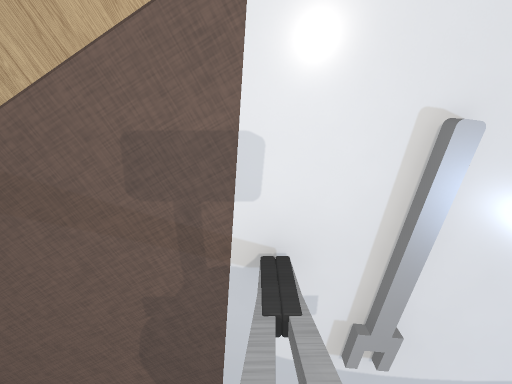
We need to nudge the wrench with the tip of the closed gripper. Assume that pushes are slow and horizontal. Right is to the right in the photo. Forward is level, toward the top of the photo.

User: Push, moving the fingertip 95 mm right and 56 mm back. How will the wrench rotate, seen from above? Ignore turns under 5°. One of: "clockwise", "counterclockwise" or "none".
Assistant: counterclockwise
